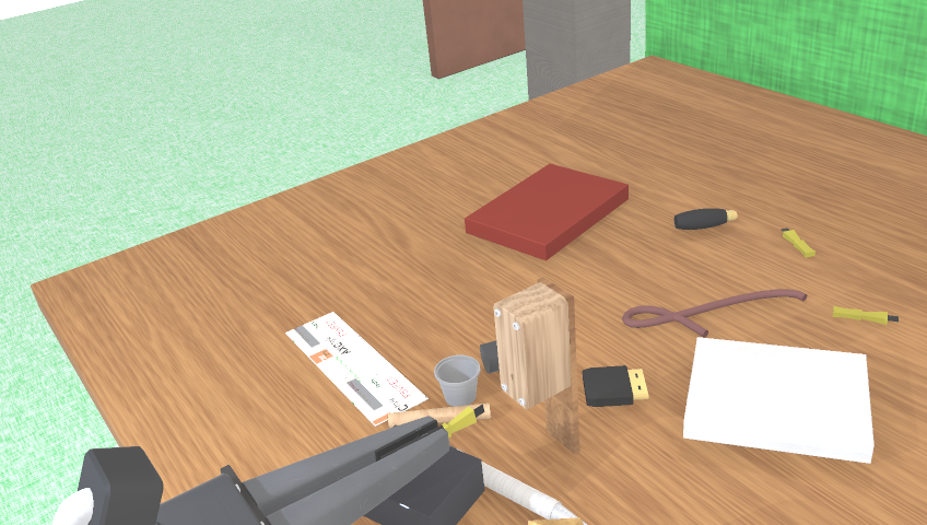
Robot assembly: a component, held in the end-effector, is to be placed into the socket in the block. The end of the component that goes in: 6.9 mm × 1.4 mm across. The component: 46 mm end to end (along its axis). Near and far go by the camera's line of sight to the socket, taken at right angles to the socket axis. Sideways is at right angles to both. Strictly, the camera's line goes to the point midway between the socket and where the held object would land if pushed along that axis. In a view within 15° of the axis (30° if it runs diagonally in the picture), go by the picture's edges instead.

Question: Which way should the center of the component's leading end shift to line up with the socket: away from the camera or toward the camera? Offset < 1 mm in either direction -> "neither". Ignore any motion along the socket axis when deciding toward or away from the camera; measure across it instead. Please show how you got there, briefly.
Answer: Leading end at [483, 407], socket at [512, 378]
Gap along the axis ≈ 22.7 mm
Pushed straight in, it lands at [512, 391]
Its miss has a component of 5.4 px away from the camera
Scale that way ≈ 0.7 px/mm
Offset = 5.4 / 0.7 = 7.7 mm
Final answer: Toward
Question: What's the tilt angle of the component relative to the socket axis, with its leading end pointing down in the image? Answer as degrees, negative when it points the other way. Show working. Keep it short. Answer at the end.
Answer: Leading end at [483, 407]
20 mm back along its center line: [456, 424]
If it were straight, that would be at [456, 421]
The difference has a component of 2.4 px down in the image
At about 1.68 px/mm, that's 2.4 / 1.68 = 1.4 mm
Its rear end leans asin(1.4 / 20) = 4° that way, so its leading end points up in the image
Final answer: -4
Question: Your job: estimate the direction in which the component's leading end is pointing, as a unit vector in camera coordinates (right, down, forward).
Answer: [0.82, -0.45, 0.36]
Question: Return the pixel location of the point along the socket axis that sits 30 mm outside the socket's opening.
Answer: [472, 399]
